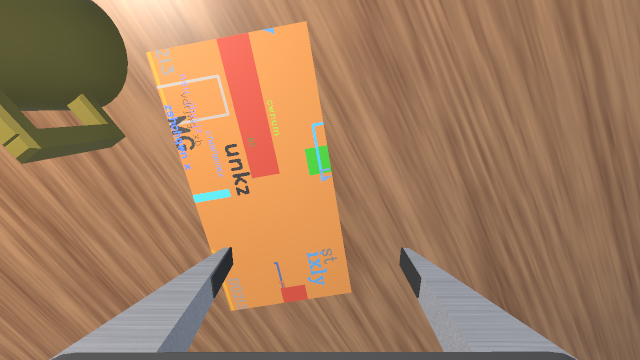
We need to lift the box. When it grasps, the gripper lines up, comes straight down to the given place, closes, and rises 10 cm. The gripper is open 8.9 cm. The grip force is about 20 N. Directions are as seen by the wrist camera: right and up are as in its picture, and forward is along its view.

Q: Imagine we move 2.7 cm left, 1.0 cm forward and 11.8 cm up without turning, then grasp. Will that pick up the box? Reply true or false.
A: false
